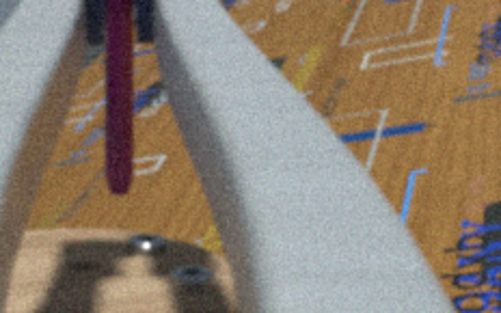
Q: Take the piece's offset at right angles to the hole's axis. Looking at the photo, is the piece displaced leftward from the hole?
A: No
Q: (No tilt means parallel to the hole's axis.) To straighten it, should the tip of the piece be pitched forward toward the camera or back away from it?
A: The tip should be pitched forward toward the camera.
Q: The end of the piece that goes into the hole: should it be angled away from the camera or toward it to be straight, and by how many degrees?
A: Toward the camera, 7°
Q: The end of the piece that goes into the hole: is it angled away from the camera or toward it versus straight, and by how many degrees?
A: Away from the camera, 7°
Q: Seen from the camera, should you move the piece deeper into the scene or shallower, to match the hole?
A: Shallower
